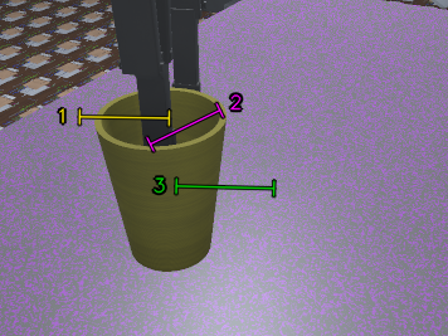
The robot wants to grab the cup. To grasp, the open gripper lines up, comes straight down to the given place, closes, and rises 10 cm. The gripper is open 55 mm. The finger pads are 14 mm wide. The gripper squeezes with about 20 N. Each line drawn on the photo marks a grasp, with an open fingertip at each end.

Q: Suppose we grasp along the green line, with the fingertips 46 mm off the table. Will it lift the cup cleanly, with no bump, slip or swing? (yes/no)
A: yes
